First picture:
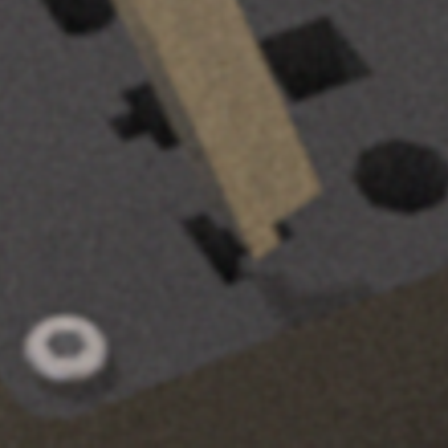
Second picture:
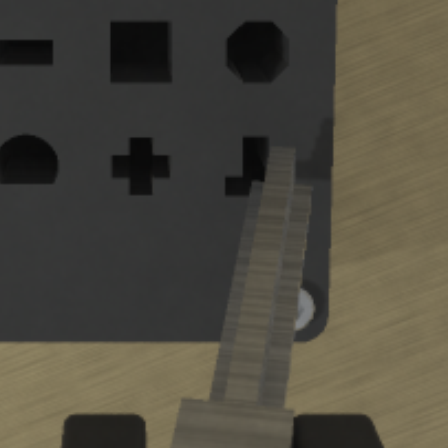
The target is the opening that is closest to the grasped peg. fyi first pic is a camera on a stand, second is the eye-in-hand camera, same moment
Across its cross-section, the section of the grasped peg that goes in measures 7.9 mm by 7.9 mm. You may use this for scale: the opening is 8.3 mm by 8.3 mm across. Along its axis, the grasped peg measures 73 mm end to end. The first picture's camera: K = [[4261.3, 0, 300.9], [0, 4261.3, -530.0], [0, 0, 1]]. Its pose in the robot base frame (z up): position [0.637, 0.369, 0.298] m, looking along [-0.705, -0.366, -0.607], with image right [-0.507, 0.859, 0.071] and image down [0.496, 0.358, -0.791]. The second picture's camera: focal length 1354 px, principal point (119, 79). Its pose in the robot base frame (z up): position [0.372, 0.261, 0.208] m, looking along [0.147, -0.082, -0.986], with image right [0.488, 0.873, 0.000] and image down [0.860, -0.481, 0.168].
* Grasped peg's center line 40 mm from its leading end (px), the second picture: (249, 369)
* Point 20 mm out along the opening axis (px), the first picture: (260, 70)
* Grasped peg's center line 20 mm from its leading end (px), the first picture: (198, 44)
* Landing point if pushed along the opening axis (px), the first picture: (269, 258)
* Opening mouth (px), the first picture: (244, 237)

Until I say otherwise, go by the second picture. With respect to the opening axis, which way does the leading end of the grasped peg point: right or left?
Right
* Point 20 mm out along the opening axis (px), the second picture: (272, 204)
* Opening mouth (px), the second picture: (255, 166)

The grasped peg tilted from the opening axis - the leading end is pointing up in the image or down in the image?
Up

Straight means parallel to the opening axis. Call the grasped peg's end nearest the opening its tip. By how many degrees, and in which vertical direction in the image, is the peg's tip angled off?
18° up
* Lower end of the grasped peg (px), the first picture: (273, 208)
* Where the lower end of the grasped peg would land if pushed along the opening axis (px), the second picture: (277, 161)
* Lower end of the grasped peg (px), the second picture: (282, 171)

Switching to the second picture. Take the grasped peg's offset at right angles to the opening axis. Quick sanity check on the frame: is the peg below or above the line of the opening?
Above
